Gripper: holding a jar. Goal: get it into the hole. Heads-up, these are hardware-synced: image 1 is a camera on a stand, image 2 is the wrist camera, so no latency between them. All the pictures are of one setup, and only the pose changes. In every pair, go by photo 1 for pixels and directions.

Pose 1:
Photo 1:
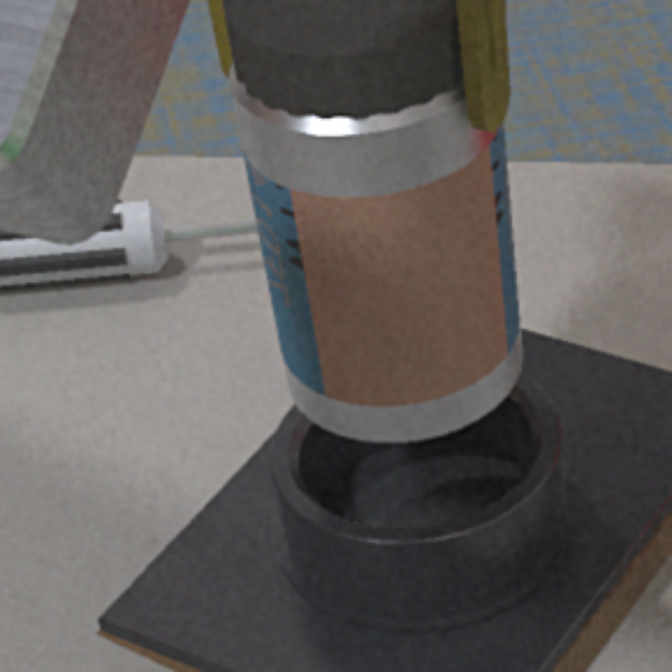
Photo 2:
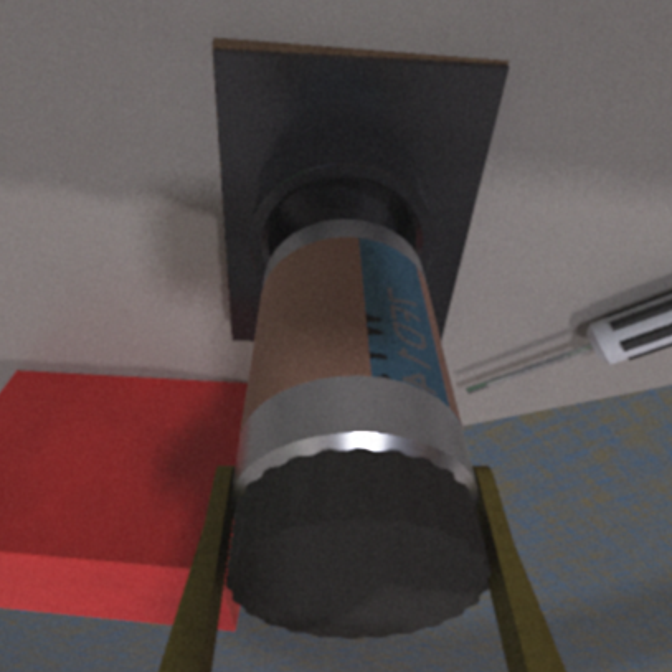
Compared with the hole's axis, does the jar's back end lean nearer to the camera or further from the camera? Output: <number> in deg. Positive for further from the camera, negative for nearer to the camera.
0

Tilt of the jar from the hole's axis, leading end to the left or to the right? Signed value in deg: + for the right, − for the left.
0

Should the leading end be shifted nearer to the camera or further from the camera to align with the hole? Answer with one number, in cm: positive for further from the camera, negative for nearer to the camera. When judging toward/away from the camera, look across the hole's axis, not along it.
0.00

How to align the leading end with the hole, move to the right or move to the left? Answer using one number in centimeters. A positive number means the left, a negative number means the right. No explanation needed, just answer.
0.00

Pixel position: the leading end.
(405, 372)

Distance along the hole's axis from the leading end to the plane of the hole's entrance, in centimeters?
1.86 cm

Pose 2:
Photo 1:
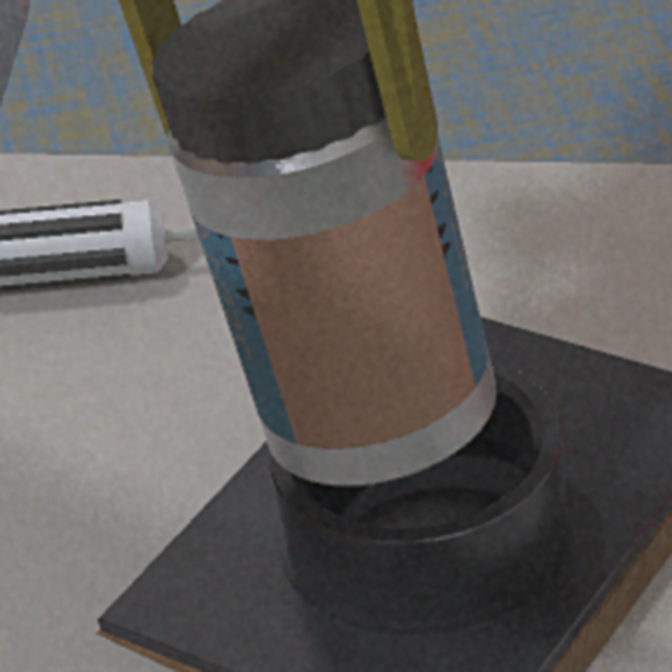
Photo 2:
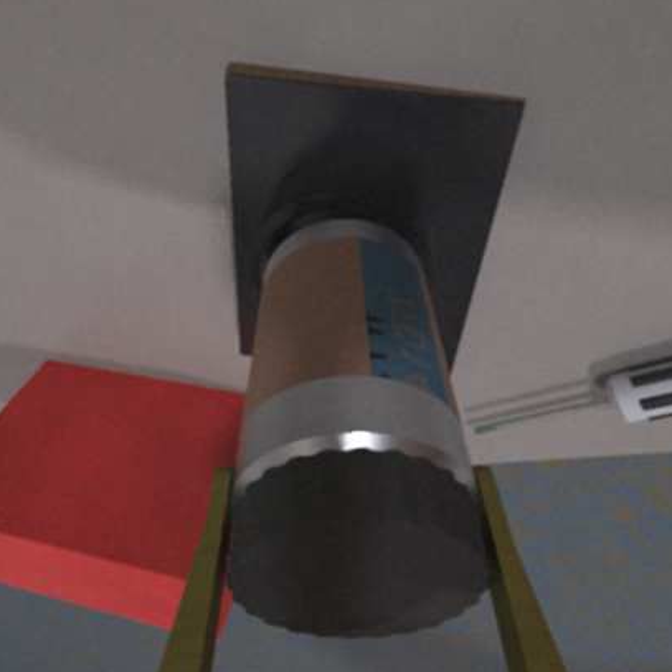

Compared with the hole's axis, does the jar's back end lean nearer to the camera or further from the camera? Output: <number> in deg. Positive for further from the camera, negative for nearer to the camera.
5

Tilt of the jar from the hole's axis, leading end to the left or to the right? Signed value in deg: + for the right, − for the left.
6

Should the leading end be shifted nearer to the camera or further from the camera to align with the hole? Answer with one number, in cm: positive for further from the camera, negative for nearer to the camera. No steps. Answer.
0.47

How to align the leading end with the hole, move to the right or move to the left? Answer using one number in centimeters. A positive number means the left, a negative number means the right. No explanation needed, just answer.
-0.59

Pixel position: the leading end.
(382, 418)

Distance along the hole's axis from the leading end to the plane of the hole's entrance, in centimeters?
1.13 cm

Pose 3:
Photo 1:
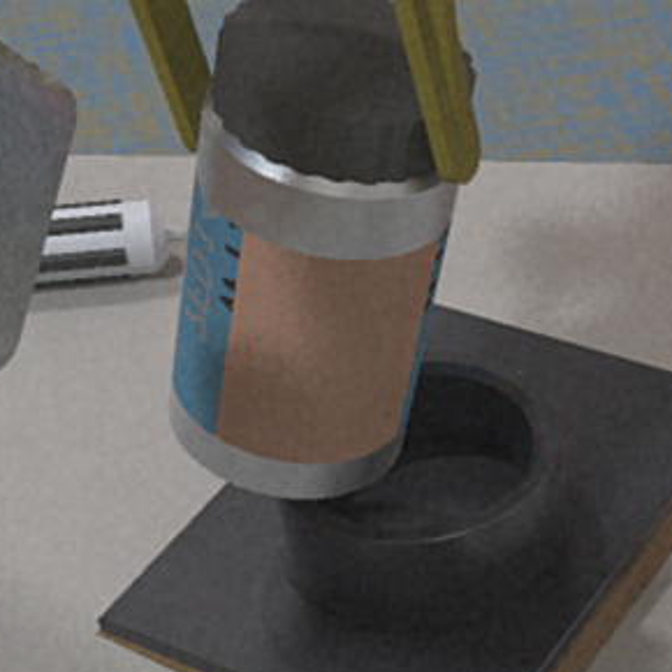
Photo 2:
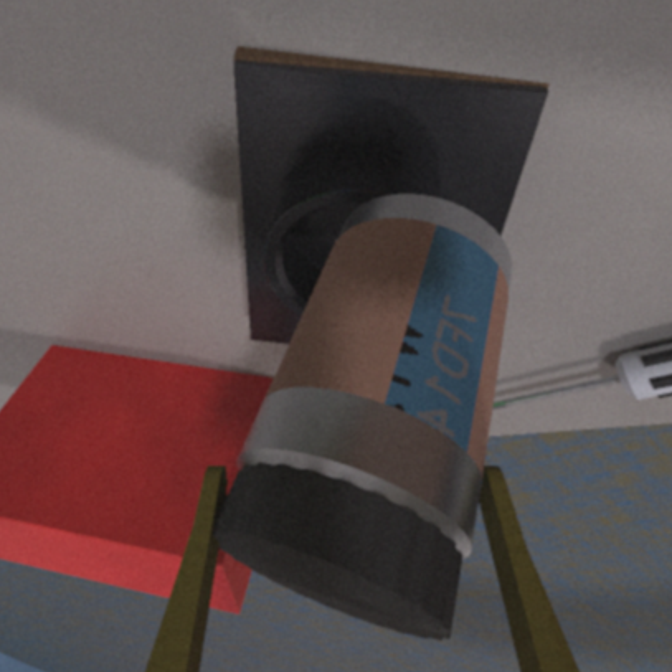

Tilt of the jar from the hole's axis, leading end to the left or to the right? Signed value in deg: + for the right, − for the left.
-16

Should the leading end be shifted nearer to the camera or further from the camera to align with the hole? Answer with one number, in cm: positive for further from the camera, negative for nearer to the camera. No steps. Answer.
0.41

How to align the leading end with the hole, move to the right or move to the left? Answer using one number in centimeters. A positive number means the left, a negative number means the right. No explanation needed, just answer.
-2.64

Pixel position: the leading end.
(284, 427)

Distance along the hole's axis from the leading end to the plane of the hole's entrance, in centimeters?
1.26 cm

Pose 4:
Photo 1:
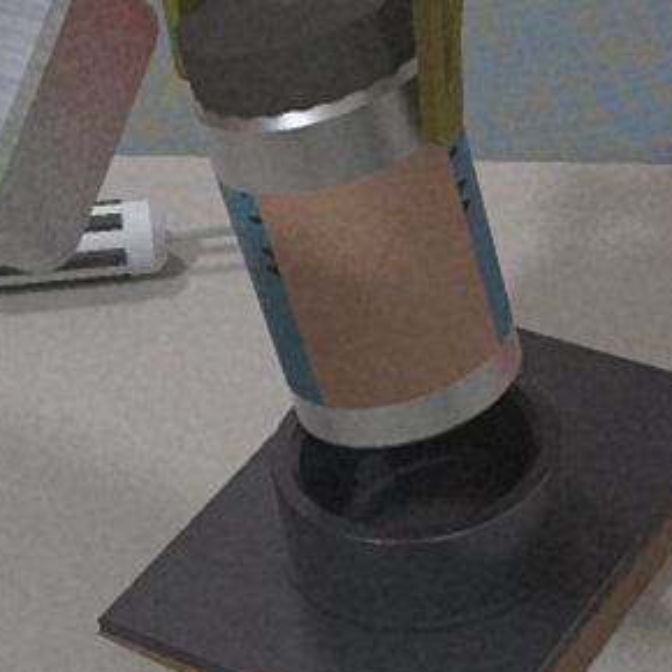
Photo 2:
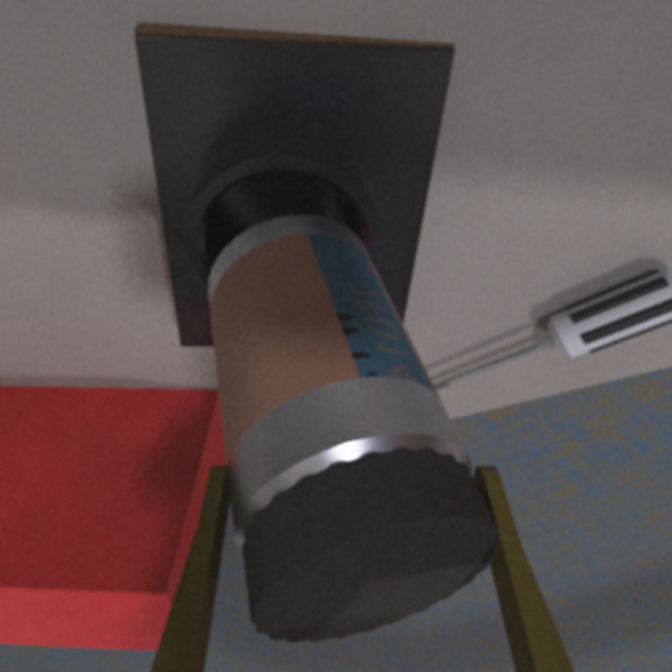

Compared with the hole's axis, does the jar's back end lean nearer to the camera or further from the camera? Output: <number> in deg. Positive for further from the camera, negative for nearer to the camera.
8

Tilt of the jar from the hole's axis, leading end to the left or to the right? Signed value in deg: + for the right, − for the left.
8

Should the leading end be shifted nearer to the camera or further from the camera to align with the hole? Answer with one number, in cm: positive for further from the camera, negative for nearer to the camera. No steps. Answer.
-0.39

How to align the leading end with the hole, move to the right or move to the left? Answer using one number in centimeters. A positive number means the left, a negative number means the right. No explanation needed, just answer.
0.07

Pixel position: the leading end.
(410, 386)

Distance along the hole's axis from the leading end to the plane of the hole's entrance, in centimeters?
1.16 cm

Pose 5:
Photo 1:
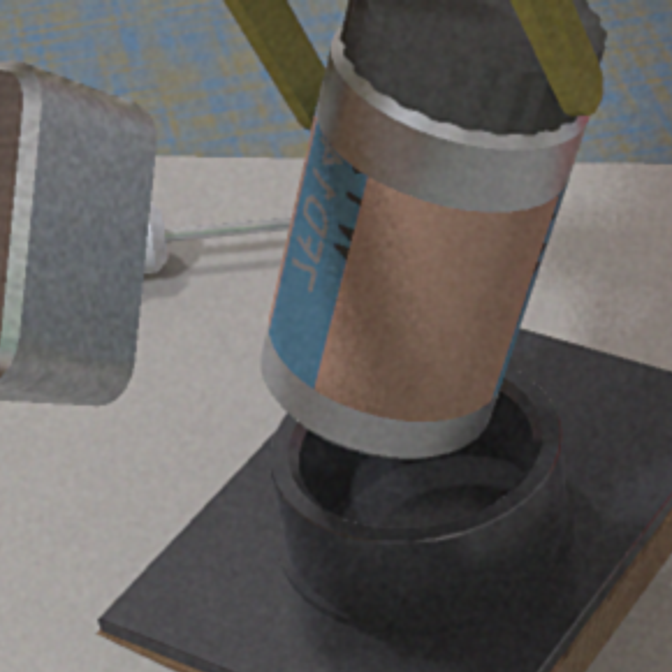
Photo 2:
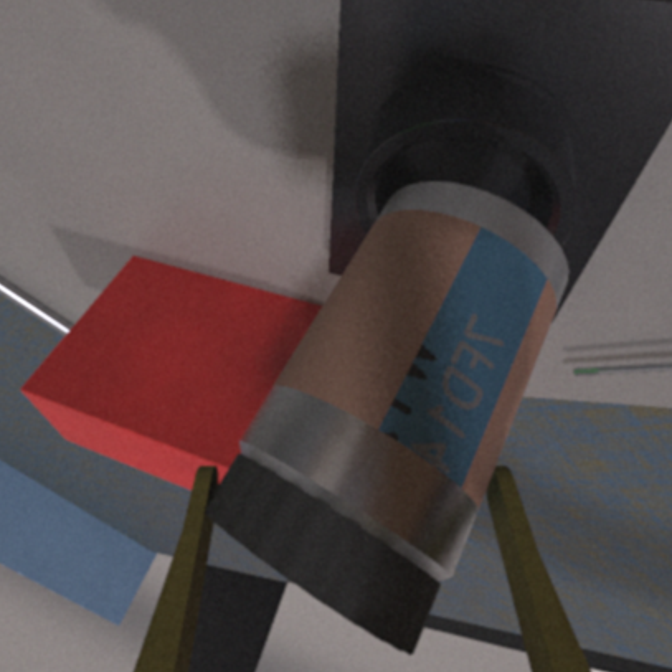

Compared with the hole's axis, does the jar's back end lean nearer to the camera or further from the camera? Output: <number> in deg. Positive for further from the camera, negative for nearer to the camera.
1

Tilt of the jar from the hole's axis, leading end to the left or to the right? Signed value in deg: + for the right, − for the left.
-20

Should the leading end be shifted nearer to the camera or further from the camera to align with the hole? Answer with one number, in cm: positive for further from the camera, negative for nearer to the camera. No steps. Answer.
0.25

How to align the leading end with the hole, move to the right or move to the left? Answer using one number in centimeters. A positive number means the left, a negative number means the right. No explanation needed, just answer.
-0.67

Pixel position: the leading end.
(374, 389)

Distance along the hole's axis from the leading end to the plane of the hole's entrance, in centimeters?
1.73 cm

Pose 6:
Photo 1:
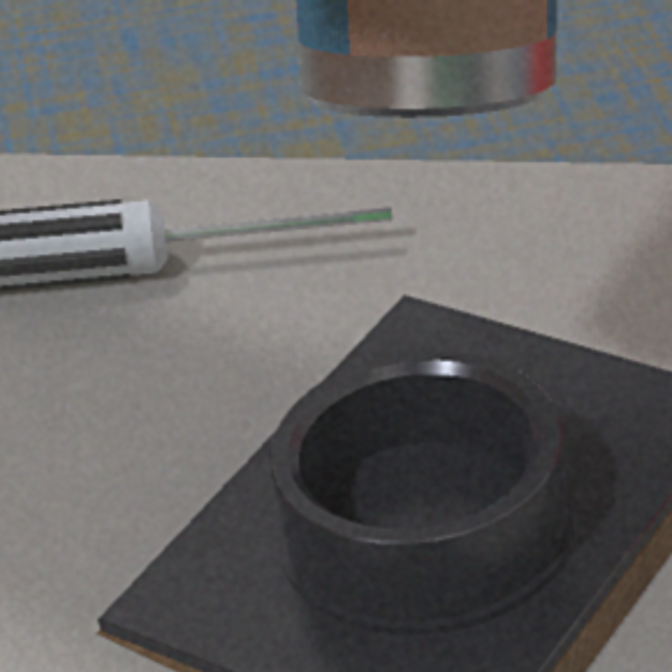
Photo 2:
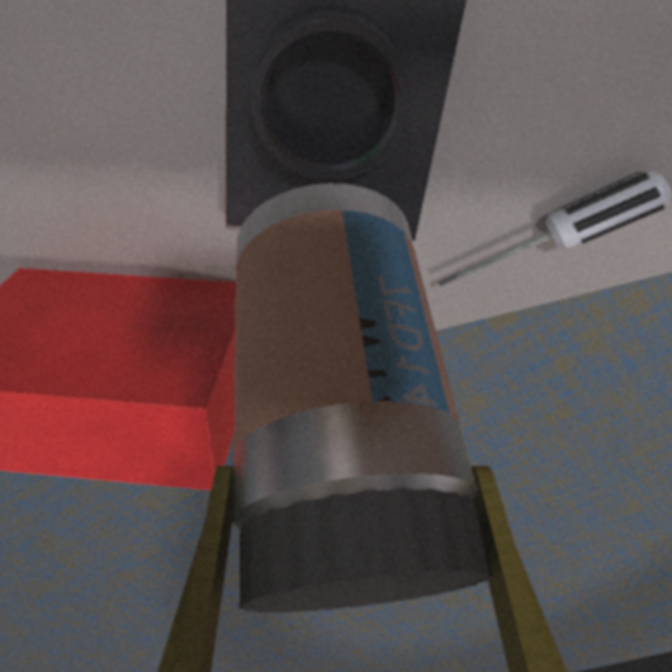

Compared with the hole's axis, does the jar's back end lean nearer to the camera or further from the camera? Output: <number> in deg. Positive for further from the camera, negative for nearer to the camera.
20

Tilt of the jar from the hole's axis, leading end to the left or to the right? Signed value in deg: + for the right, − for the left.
-5

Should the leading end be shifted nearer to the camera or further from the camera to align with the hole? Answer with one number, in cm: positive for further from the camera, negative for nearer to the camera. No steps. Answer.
-1.37

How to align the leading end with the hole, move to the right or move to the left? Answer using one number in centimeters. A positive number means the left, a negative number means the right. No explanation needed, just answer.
1.13

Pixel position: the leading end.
(428, 93)

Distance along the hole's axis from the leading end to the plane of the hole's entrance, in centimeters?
7.31 cm
